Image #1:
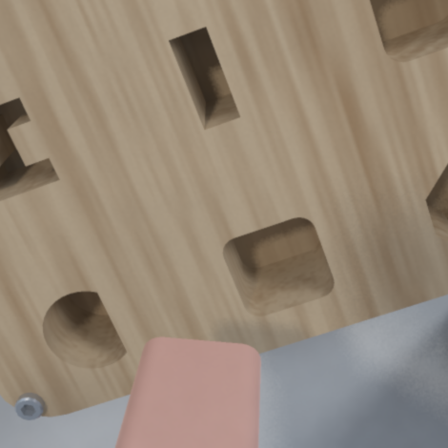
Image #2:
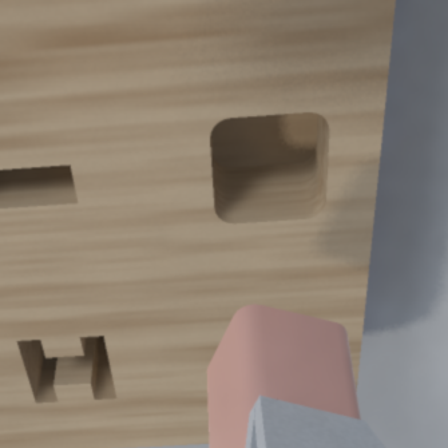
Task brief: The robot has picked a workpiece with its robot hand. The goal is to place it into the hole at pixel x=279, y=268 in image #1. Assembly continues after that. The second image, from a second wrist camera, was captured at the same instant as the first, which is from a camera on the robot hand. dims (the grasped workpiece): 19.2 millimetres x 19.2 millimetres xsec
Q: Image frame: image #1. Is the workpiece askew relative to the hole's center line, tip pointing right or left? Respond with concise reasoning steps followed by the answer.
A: Tip at (201, 384)
10 mm back along its center line: (193, 435)
If it were straight, that would be at (199, 433)
The difference has a component of 6.3 px left
At about 6.65 px/mm, that's 6.3 / 6.65 = 0.9 mm
Its tail end leans asin(0.9 / 10) = 5° that way, so its tip points right
Answer: right

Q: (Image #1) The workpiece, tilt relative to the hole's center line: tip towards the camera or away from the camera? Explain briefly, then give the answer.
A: If it were straight, the workpiece would be seen about 42° from end-on
It's seen about 44° from end-on
Its tail end leans 44 - 42 = 2° away from the camera, so its tip points towards the camera
Answer: towards

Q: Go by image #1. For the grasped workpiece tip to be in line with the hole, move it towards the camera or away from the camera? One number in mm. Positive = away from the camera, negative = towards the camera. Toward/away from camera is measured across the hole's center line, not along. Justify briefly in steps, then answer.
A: Image #1: tip at (201, 384), hole at (279, 268)
Image #2: tip at (275, 350), hole at (269, 171)
Let g be the gap along the axis, d the offset away from image #1's camera, and s the offset to the right in image #1
s ≈ -15.9 mm
In image #1 it looks 16.2 mm out along the axis: 0.54 g + 0.84 d + 0.1 s = 16.2
In image #2 it looks -2.4 mm across the axis (right is positive): 0.93 d + 0.37 s = -2.4
Solving: g = 27.1 mm, d = 3.7 mm
Answer: -3.7

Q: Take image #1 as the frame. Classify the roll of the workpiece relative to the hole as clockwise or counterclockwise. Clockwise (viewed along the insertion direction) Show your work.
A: Across its tip, its midline runs from (148, 379) to (254, 389)
Matched to the hole, that would run from (152, 395) to (251, 372)
So it's rolled about 22° clockwise
Answer: clockwise
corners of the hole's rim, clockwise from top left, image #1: (217, 243), (309, 212), (338, 292), (250, 320)
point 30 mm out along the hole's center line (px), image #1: (298, 371)
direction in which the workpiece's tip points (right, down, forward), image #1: [0.08, -0.33, 0.94]
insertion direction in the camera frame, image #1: [-0.01, -0.30, 0.96]
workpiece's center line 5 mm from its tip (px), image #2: (277, 373)
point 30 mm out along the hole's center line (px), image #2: (281, 280)
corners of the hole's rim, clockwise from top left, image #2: (208, 119), (330, 110), (325, 217), (215, 225)
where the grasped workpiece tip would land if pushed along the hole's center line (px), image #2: (265, 251)
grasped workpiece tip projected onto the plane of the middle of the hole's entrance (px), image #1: (204, 288)
